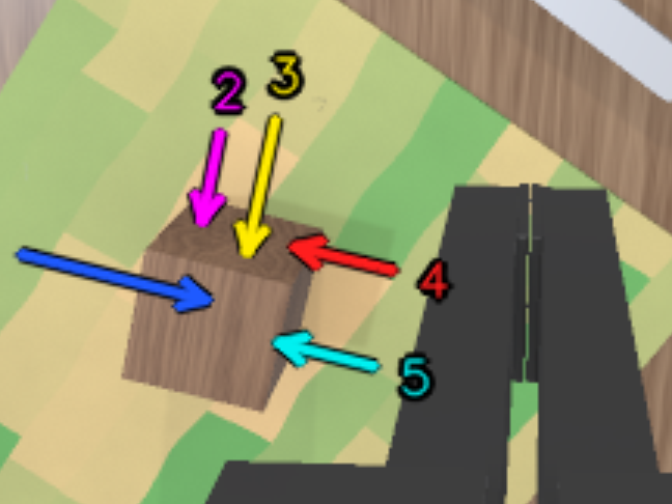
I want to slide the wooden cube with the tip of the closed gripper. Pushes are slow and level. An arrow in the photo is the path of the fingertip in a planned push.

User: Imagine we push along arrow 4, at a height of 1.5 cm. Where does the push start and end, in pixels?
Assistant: From [392, 270] to [295, 246]

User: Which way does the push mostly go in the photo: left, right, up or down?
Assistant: left

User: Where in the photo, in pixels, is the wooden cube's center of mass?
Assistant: [227, 299]

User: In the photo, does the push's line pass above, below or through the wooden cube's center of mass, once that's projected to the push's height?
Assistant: Above it

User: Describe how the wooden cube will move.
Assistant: It slides, and turns counterclockwise by about 20° (seen from above).
